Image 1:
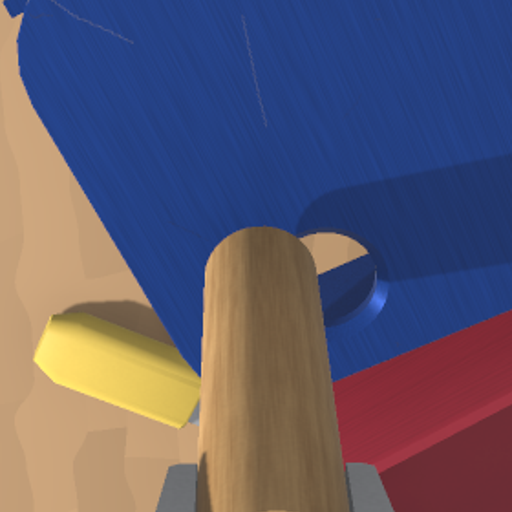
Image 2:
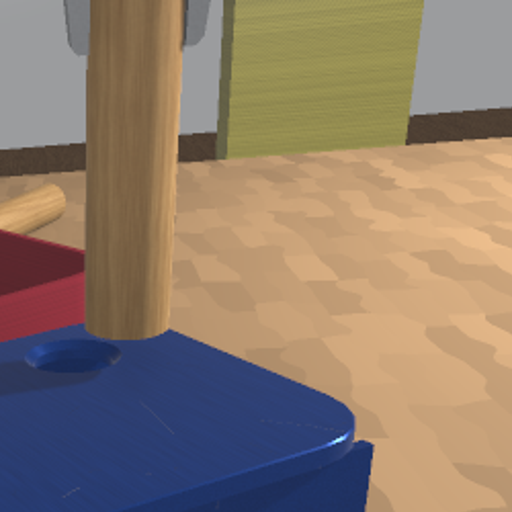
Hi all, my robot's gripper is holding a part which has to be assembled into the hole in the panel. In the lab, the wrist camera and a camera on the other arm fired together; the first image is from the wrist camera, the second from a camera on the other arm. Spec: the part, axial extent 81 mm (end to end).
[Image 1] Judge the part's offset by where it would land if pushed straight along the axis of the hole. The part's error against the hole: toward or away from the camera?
Toward
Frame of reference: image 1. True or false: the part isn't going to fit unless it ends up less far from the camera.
False
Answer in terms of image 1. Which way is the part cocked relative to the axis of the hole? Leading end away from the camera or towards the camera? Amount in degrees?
away, 2°
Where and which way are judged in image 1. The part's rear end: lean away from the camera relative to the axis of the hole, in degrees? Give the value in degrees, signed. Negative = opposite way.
-2
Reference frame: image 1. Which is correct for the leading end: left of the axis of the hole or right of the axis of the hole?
left
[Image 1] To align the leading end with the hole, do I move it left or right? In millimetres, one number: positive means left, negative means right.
-11
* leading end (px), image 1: (260, 277)
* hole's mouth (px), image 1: (324, 286)
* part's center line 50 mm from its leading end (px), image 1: (268, 435)
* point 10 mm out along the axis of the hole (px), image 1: (328, 313)
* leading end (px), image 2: (126, 325)
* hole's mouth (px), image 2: (72, 355)
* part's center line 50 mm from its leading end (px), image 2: (132, 105)
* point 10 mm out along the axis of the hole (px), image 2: (72, 317)
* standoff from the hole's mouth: 9 mm
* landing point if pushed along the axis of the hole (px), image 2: (125, 361)
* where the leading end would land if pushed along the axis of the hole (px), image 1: (259, 254)
